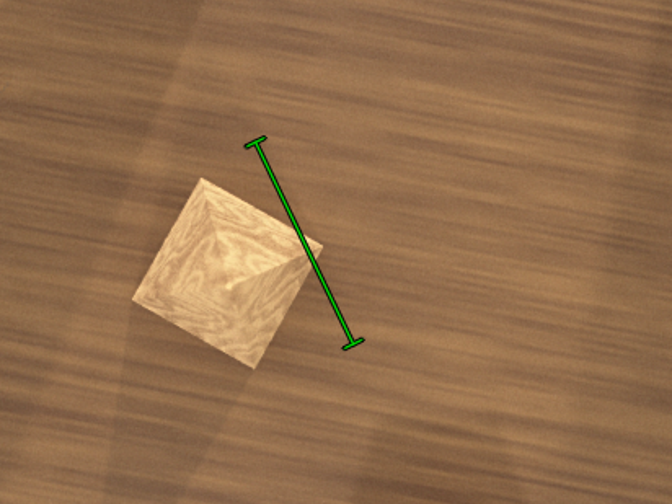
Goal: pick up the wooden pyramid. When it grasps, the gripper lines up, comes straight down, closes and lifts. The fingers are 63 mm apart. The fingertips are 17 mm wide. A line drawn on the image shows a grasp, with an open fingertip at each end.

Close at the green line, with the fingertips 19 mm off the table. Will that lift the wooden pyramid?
No.
